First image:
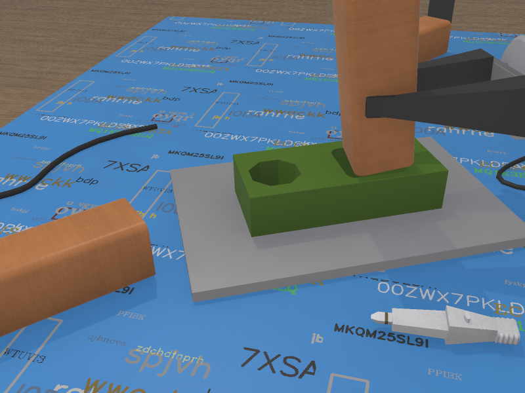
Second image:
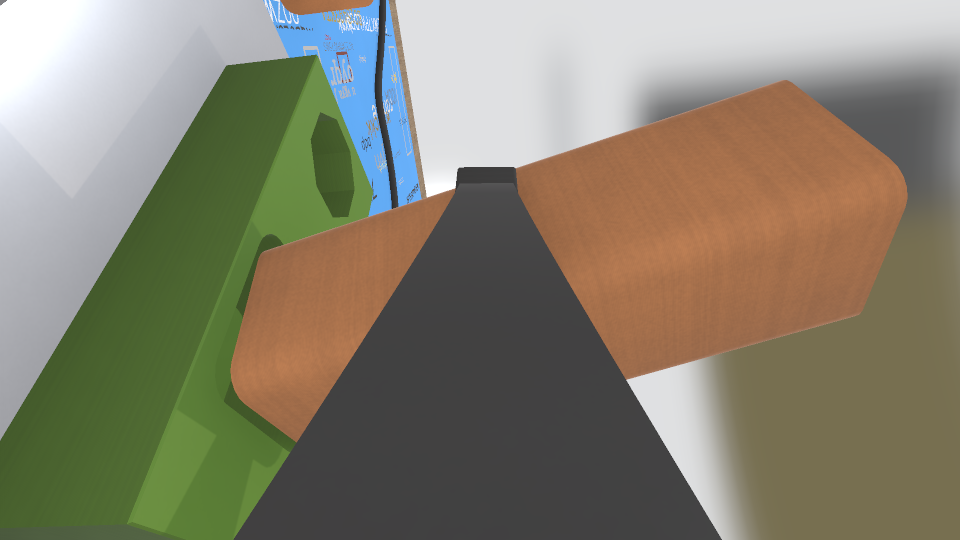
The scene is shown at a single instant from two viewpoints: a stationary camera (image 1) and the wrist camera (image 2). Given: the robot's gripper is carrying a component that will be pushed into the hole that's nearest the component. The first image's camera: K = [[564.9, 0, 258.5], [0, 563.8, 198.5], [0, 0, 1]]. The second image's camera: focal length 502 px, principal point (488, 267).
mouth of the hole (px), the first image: (368, 159)
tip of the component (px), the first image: (377, 152)
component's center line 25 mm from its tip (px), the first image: (376, 123)
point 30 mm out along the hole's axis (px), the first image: (371, 120)
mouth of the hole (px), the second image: (284, 344)
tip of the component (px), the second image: (299, 356)
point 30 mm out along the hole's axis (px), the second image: (399, 336)
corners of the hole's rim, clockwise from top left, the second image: (267, 221), (332, 317), (300, 460), (205, 388)
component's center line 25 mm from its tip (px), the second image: (394, 326)
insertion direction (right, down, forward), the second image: [-0.99, 0.08, 0.09]
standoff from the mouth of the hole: 6.1 mm
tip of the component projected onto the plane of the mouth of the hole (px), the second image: (275, 357)
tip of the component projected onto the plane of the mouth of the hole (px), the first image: (376, 160)

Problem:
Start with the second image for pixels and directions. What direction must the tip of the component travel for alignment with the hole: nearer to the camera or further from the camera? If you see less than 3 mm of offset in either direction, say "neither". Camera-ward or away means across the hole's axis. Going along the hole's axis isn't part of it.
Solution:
further

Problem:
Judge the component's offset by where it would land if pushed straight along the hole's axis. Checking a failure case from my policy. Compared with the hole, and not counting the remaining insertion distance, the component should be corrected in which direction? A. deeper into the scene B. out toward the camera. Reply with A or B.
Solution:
A

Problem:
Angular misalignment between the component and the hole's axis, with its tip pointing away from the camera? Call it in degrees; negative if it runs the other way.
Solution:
2

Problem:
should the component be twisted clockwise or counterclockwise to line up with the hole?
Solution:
counterclockwise

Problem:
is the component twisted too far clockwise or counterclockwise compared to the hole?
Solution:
clockwise

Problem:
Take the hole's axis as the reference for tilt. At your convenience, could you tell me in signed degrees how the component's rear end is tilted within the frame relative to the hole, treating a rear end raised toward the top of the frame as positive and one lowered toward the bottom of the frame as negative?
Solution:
+13°

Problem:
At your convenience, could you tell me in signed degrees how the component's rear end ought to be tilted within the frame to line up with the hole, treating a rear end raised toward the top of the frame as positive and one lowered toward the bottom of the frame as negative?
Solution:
-13°

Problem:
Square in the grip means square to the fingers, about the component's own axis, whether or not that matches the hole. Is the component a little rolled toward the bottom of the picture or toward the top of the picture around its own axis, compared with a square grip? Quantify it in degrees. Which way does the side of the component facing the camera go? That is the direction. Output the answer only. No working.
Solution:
6° down
